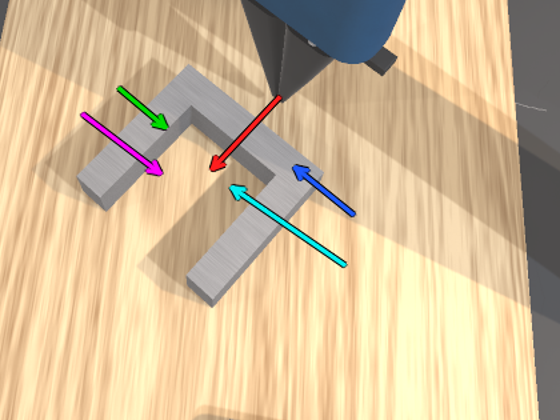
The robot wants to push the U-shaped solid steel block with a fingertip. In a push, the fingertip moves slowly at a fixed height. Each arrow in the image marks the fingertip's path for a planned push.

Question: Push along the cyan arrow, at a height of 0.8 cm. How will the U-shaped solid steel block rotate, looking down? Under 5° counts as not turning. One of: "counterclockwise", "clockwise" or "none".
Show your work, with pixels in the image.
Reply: The push goes from (344, 264) to (232, 187).
In the image, it goes mostly left.
The center of mass is at (211, 170).
The push's line passes through the center of mass.
Pushing left, through the center of mass, slides it with almost no turn.
Answer: none
